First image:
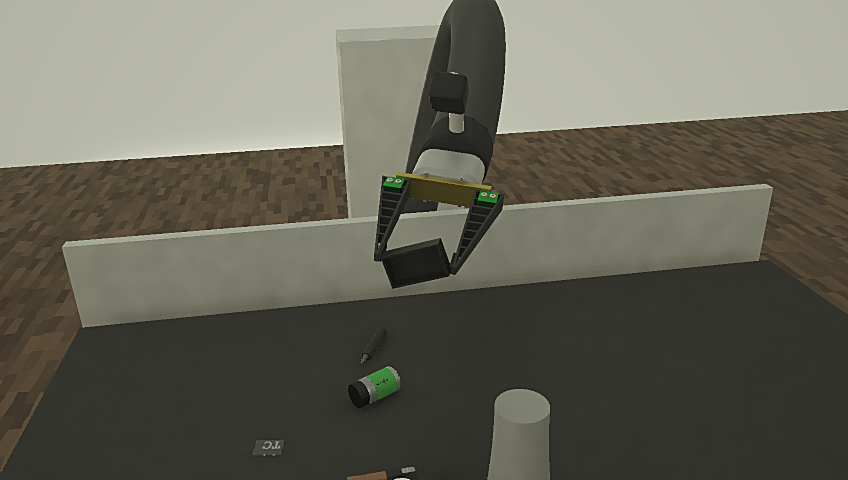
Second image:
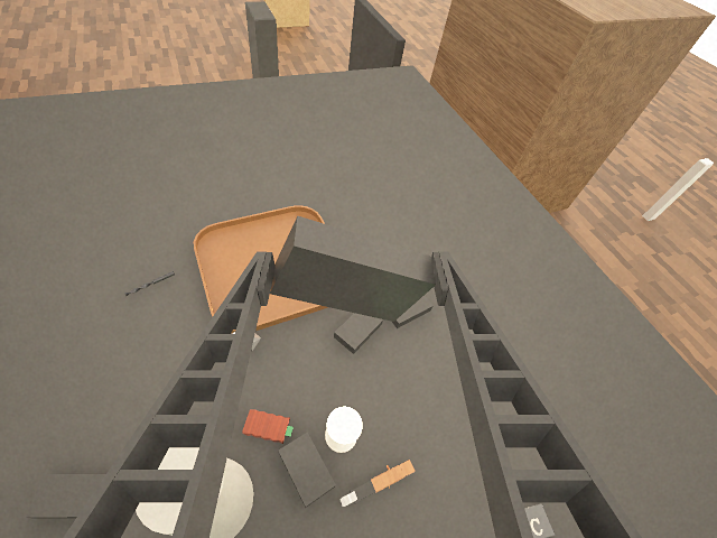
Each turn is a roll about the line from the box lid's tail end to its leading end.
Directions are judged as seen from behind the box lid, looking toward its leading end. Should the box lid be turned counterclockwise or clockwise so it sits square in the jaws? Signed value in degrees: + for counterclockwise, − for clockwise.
24
